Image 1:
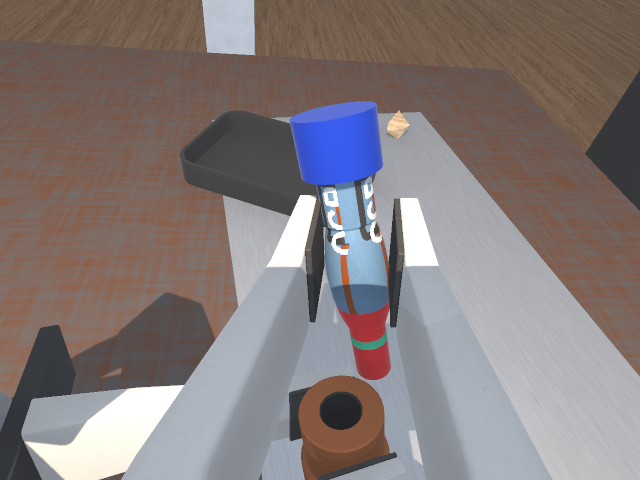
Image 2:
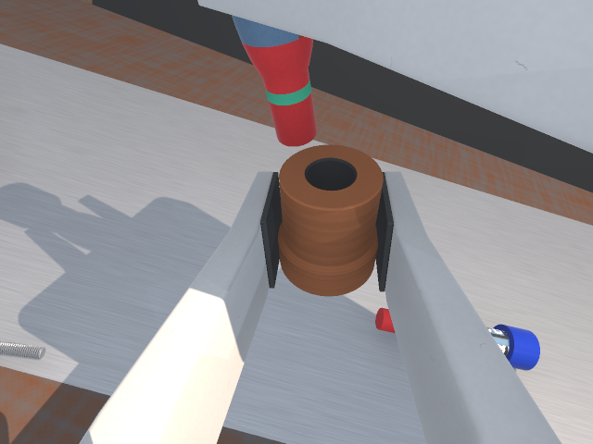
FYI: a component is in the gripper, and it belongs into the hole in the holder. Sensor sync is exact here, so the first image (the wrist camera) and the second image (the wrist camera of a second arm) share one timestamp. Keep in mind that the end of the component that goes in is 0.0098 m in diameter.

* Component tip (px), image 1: [373, 367]
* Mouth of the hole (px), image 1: [340, 409]
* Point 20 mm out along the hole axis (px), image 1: [335, 357]
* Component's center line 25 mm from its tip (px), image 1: [362, 295]
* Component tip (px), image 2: [297, 134]
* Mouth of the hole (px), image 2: [330, 173]
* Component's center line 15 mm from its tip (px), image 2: [285, 76]
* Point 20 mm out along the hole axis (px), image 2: [334, 85]
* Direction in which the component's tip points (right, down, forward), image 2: [0.16, 0.66, 0.74]
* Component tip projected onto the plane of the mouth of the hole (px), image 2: [297, 137]
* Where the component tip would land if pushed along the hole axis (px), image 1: [373, 369]
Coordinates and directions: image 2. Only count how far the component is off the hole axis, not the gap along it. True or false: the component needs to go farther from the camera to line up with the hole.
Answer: False
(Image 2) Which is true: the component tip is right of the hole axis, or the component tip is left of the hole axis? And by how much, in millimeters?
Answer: Left, 7.7 mm
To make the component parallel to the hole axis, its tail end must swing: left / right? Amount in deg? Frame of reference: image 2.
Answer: Right, 8°
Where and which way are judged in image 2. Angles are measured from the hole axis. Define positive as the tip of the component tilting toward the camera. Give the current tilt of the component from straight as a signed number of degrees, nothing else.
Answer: -3
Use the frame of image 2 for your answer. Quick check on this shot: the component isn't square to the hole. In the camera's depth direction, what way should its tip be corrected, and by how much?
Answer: Toward the camera, 3°
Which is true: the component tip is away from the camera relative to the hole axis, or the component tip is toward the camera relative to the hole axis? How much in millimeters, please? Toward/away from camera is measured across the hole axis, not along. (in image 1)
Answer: Away, 12.6 mm
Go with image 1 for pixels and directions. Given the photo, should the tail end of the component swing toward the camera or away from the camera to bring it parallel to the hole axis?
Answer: Toward
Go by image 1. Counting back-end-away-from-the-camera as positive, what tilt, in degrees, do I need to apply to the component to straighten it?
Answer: -6 degrees
